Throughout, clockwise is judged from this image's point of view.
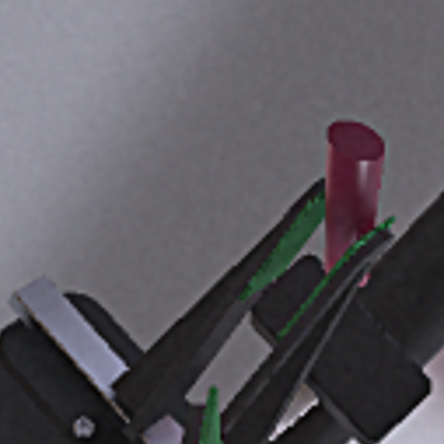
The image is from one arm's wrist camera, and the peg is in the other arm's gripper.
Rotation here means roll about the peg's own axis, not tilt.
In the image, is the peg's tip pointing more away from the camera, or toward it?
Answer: Toward
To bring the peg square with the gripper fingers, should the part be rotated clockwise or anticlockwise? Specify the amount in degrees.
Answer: Clockwise, 22.0 degrees
